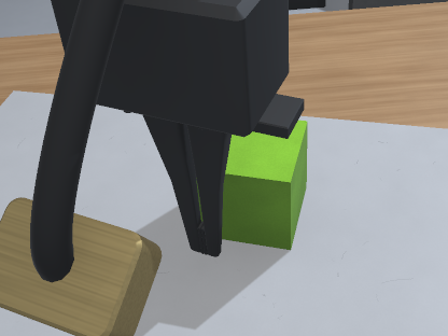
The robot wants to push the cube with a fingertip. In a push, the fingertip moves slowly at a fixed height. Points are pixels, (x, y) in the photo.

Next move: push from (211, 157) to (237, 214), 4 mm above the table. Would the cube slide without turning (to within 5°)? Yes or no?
No

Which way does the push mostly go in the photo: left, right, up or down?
down
